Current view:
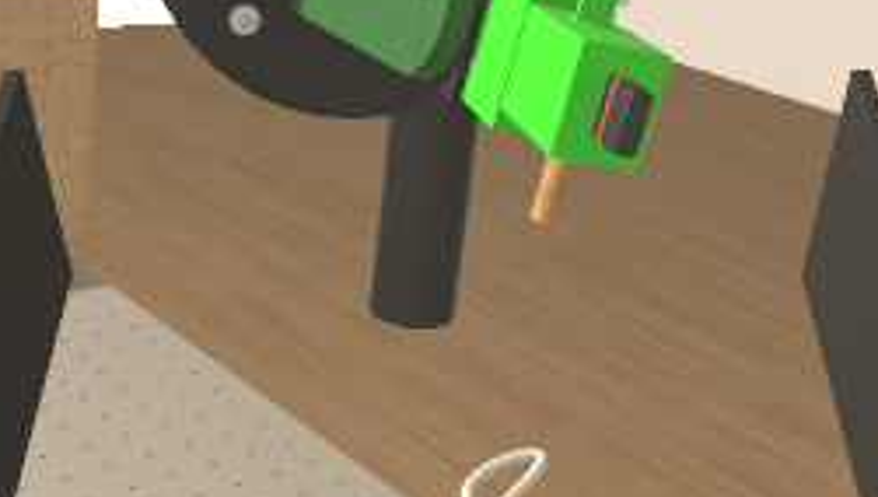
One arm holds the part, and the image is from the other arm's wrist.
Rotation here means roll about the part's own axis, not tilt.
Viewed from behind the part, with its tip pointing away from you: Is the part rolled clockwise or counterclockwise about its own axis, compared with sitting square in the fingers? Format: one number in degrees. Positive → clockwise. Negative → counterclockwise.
0
